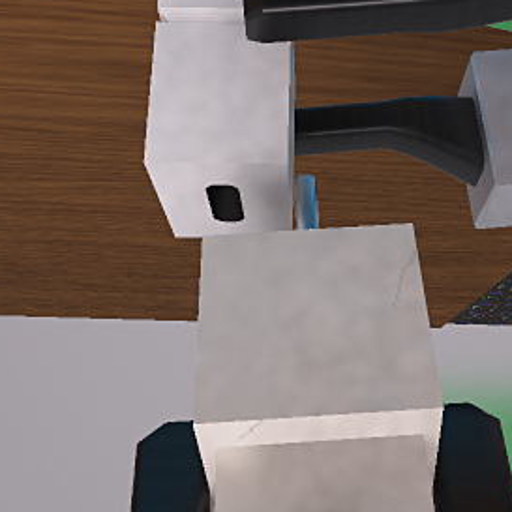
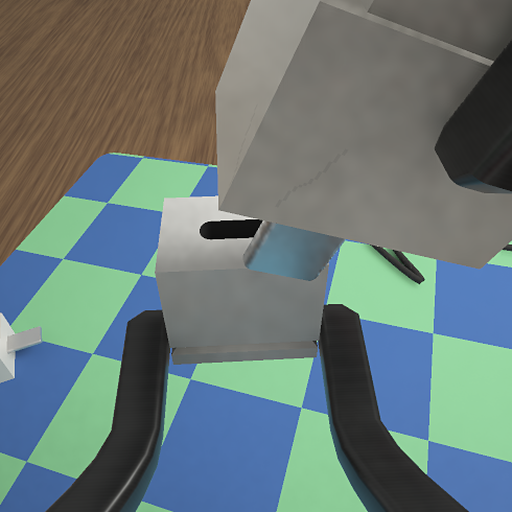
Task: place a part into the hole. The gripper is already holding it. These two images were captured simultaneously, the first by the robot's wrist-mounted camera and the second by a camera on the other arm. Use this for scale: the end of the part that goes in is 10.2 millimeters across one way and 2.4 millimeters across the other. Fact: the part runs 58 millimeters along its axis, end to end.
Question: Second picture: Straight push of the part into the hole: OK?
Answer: No. Tilt the part's rear end 22° to the left and 2° away from the viewer, pivoting on its leading end. Move the part 5.2 mm to the left and 9.2 mm away from the viewer. Then guide it straight in.
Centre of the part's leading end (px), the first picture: (306, 205)
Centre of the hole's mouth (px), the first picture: (225, 204)
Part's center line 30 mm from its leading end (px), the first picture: (320, 447)
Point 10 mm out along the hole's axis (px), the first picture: (221, 285)
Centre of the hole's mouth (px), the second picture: (240, 228)
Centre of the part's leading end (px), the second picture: (279, 268)
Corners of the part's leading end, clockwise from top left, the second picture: (243, 254), (312, 268), (314, 282), (244, 268)
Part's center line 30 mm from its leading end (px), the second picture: (415, 65)
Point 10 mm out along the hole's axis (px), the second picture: (238, 173)
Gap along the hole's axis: 2.0 mm
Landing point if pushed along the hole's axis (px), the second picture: (278, 278)
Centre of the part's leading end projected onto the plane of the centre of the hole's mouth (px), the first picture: (306, 189)
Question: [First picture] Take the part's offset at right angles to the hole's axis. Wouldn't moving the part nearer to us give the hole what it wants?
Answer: No
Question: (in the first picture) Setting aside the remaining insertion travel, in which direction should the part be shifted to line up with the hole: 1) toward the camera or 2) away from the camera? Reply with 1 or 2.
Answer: 2
